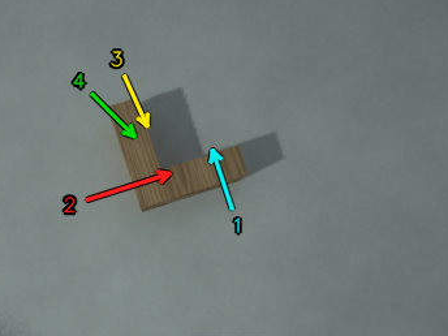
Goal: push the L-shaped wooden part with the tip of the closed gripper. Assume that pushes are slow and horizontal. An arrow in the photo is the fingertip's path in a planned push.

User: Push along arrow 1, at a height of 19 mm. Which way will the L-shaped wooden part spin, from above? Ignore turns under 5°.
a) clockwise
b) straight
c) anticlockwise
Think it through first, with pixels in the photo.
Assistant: The push goes from (232, 208) to (212, 150).
In the photo, it goes mostly up.
The center of mass is at (166, 165).
The push's line passes right of the center of mass.
Pushing up, right of the center of mass, turns it counterclockwise.
Answer: c
